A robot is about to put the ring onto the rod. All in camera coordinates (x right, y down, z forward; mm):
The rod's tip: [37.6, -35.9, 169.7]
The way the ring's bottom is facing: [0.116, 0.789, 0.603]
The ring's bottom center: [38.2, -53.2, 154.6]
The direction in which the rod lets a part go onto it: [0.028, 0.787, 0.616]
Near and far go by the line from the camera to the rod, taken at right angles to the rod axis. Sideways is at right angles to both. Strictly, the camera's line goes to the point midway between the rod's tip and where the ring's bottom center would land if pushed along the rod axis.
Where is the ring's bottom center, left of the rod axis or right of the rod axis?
Right
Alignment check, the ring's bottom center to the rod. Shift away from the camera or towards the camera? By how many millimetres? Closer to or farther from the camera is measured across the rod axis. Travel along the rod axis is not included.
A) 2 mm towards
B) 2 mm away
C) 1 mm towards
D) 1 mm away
D
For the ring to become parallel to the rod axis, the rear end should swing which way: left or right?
Right
